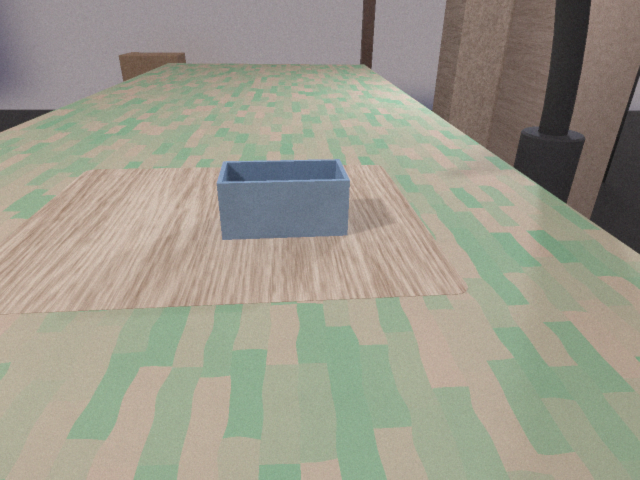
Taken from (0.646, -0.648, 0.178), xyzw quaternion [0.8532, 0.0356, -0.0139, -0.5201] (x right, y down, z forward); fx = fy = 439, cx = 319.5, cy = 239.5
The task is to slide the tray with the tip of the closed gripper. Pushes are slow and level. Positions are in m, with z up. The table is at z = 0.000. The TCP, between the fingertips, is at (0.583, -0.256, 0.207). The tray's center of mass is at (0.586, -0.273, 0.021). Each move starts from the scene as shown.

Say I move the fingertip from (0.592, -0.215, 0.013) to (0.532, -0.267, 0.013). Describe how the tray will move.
It slides, and turns counterclockwise by about 20° (seen from above).

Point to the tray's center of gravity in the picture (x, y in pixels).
(283, 202)

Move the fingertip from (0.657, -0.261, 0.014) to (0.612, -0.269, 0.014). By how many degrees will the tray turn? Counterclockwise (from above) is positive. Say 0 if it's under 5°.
0

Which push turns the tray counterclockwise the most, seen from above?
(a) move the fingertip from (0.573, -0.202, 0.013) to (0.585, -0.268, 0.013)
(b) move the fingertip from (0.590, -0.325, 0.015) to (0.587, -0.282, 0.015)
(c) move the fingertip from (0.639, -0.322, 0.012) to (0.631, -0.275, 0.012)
(c)

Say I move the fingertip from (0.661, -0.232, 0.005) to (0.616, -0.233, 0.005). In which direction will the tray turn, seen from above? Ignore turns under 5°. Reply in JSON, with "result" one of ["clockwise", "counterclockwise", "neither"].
{"result": "counterclockwise"}

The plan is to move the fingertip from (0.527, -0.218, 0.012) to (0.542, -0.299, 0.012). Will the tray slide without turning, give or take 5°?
No

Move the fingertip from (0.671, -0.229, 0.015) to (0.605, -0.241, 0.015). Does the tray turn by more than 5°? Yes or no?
Yes
